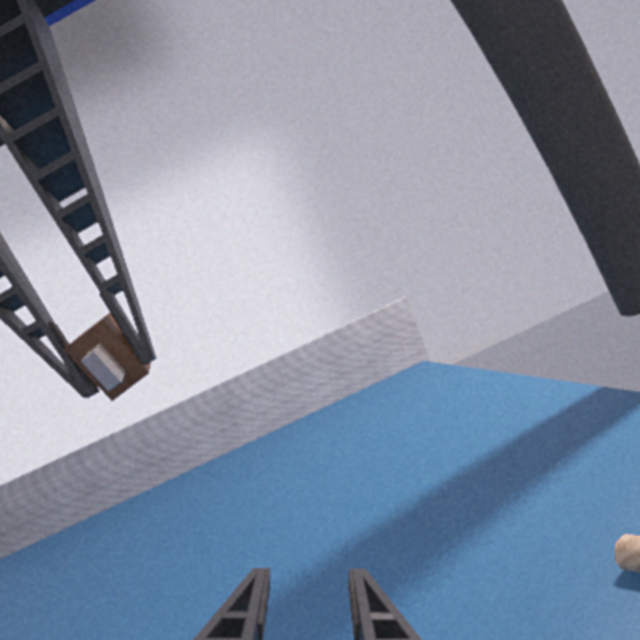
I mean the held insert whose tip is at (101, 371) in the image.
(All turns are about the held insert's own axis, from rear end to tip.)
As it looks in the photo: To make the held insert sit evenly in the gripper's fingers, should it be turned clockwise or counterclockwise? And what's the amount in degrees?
6.8° clockwise

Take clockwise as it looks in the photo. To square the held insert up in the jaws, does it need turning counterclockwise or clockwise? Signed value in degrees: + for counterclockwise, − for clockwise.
-6.8
